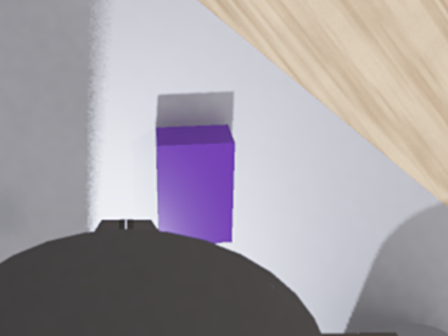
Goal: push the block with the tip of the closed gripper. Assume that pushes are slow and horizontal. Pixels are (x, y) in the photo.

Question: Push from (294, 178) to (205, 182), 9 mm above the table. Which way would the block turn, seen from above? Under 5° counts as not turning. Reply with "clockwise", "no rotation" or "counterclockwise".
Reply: no rotation
